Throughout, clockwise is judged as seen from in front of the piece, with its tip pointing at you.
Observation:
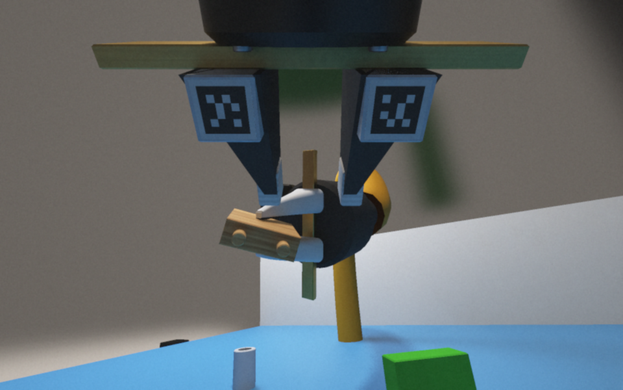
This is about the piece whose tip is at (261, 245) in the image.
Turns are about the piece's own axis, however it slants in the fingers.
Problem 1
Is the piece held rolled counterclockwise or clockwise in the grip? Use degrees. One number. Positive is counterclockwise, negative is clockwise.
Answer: -16
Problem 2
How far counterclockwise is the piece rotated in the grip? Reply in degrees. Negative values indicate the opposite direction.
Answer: -16
